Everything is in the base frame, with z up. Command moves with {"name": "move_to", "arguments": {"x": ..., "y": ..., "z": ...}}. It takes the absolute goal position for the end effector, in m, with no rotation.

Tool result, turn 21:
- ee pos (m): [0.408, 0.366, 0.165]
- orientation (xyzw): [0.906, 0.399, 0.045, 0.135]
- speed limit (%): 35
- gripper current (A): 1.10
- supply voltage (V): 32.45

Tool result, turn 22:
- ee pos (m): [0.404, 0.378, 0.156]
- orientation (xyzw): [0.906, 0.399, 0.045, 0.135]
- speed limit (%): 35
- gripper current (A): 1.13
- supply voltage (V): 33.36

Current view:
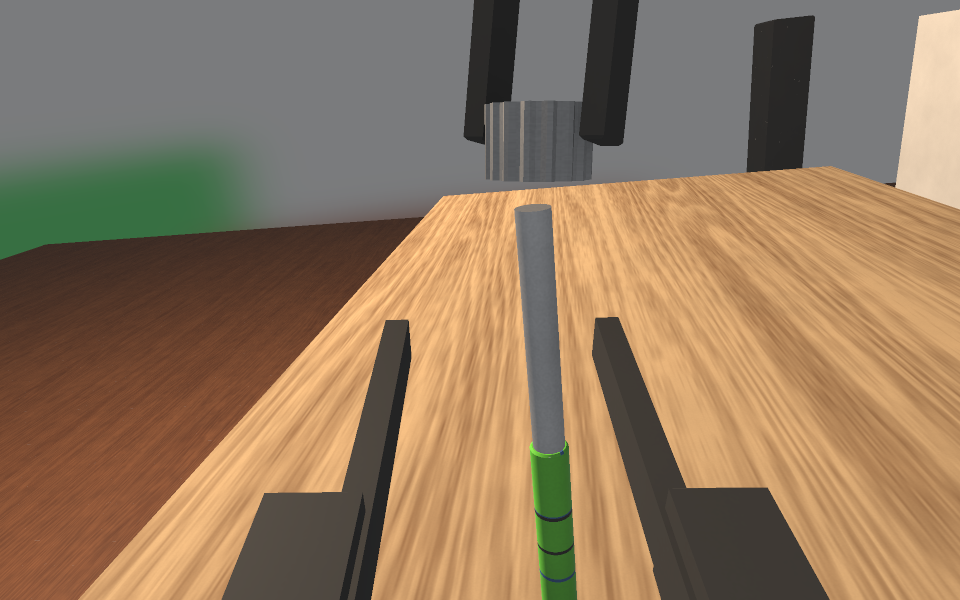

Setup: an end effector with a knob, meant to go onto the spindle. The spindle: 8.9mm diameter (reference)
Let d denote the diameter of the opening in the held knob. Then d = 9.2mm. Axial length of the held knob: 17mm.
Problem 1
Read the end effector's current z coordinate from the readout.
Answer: 0.156 m

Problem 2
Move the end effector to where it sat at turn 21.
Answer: {"name": "move_to", "arguments": {"x": 0.408, "y": 0.366, "z": 0.165}}

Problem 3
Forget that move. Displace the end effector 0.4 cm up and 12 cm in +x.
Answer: {"name": "move_to", "arguments": {"x": 0.524, "y": 0.378, "z": 0.160}}
